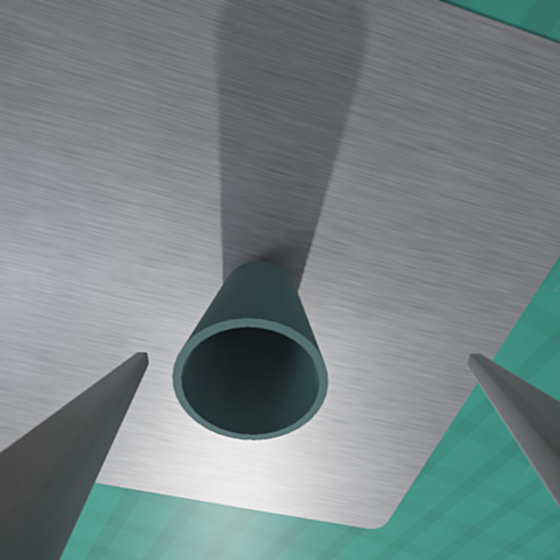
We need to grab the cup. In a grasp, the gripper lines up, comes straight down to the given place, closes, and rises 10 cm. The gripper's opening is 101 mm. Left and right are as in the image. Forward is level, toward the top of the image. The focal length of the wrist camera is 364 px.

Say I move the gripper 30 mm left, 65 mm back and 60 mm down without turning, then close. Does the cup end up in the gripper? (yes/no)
no

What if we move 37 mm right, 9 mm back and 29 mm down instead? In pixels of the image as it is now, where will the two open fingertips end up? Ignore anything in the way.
[269, 330] and [523, 331]

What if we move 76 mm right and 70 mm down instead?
[350, 268] and [556, 269]
